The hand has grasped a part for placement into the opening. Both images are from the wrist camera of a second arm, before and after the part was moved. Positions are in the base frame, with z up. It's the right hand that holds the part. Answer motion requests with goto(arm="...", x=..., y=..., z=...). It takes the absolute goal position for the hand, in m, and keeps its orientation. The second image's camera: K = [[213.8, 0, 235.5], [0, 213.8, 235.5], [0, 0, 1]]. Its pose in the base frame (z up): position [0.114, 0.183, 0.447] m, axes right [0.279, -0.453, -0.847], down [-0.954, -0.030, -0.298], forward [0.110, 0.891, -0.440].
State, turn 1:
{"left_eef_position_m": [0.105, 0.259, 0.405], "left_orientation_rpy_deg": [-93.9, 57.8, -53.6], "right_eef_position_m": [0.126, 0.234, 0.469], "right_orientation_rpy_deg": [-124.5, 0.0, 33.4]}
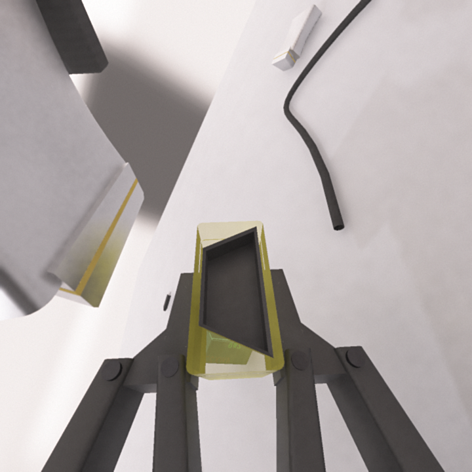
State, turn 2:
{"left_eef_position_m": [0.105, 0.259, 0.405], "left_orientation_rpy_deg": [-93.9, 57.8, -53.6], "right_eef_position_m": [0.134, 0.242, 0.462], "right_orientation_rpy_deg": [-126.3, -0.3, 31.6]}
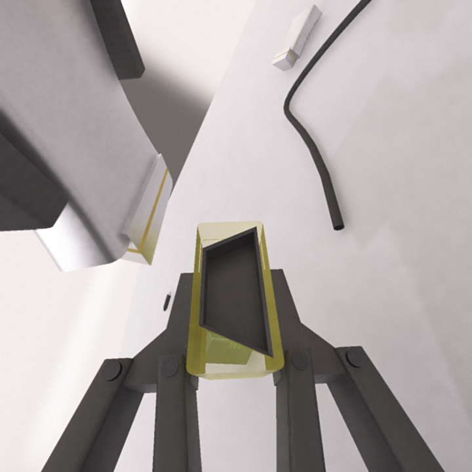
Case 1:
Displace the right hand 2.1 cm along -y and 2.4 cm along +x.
goto(arm="right", x=0.158, y=0.221, z=0.462)
